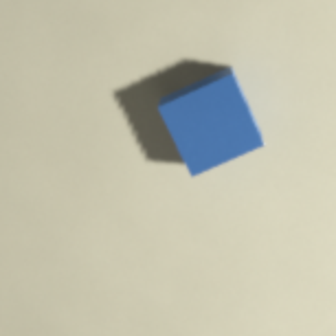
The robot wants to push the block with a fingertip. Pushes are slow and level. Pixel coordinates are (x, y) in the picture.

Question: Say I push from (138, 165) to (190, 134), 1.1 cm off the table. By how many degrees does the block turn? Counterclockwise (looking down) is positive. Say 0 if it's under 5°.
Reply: 0
